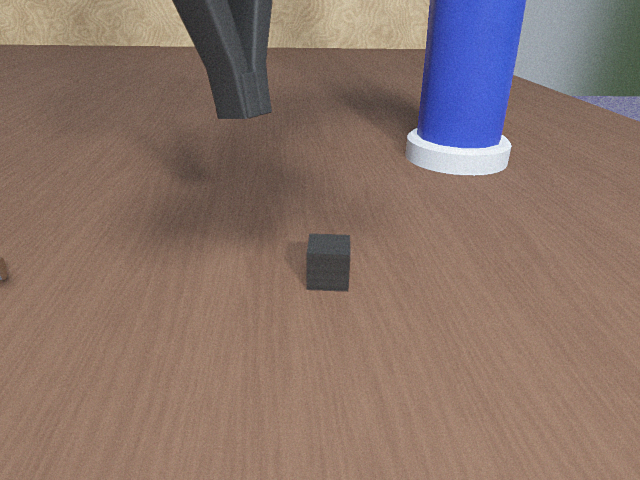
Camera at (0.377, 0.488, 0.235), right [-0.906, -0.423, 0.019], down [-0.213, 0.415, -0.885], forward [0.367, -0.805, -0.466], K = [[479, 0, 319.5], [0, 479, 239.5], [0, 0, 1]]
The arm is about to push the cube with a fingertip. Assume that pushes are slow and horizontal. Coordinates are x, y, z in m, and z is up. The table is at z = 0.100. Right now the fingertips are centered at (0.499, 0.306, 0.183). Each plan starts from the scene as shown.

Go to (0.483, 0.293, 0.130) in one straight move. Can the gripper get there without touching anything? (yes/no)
yes

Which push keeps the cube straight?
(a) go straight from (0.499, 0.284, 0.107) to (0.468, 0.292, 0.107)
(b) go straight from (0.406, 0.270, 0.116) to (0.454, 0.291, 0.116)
(b)

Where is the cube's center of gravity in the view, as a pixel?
(328, 262)
